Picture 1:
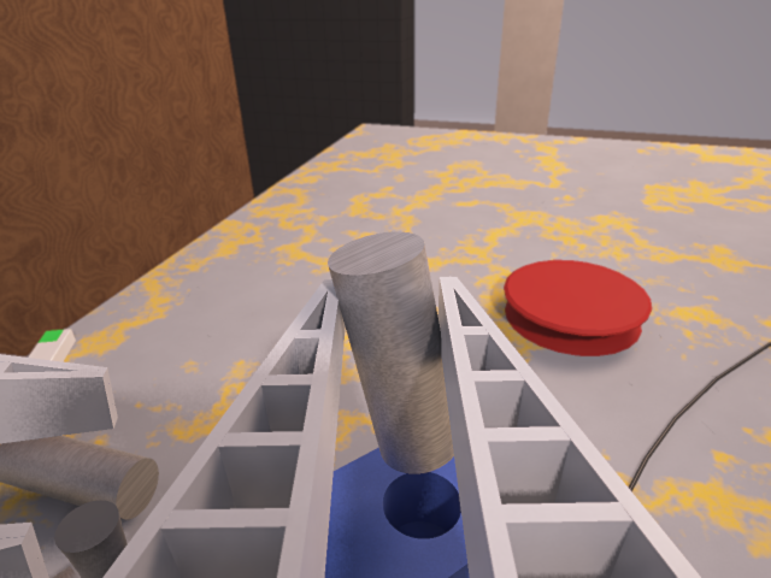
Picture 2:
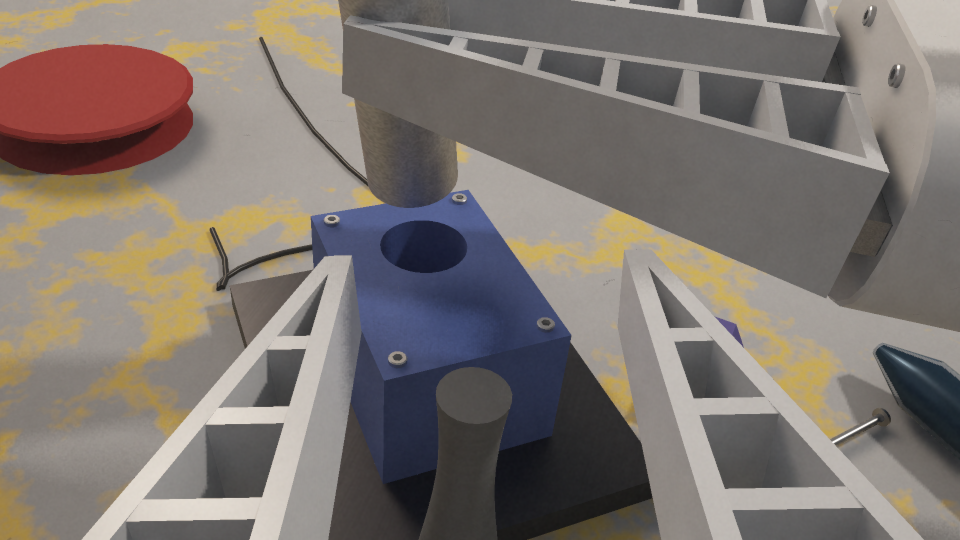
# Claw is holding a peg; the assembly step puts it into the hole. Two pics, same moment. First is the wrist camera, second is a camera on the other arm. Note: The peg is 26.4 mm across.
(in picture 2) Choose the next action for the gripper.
Swing the peg's top 6° to the right and 9° away from the viewer, pivoting on its tip. Move the peg 4.1 mm to the right. Then push it straight in.
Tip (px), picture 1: (419, 442)
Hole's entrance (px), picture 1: (422, 502)
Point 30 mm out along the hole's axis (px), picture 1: (423, 440)
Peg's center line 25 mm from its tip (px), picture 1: (405, 381)
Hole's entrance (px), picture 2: (423, 245)
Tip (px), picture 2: (412, 176)
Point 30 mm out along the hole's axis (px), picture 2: (427, 162)
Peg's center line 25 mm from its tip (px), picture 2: (405, 107)
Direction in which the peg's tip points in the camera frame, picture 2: [0.02, 0.67, 0.74]
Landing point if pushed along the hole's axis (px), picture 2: (410, 244)
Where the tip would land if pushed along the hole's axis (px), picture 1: (419, 492)
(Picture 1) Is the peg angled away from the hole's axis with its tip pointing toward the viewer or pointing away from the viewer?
Toward
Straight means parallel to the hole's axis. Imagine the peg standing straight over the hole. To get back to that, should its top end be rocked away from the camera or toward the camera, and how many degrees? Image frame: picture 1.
Toward the camera, 3 degrees.
